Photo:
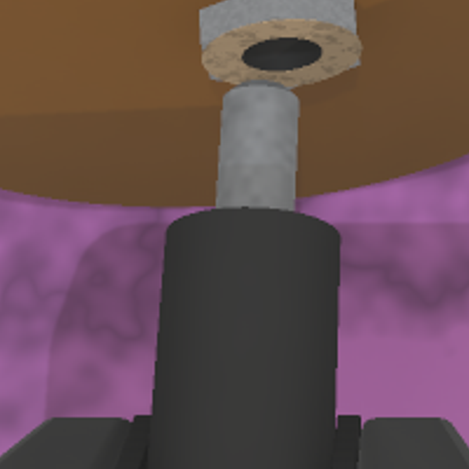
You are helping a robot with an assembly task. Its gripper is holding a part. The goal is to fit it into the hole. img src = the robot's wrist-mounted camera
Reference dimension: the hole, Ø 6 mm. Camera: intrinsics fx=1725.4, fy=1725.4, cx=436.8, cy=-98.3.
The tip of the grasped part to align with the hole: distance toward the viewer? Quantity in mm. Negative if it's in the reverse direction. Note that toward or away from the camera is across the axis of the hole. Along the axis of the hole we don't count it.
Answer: -0.5
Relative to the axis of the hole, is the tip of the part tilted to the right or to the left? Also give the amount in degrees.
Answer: right, 6 degrees
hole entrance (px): (282, 54)
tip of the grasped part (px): (261, 90)
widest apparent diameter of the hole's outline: 81 px
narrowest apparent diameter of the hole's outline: 34 px
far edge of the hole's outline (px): (283, 71)
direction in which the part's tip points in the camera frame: [0.00, -0.87, 0.49]
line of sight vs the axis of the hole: 65 degrees
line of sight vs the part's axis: 67 degrees
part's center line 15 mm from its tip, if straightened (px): (274, 292)
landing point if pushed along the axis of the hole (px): (259, 53)
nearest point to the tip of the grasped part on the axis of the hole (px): (284, 91)
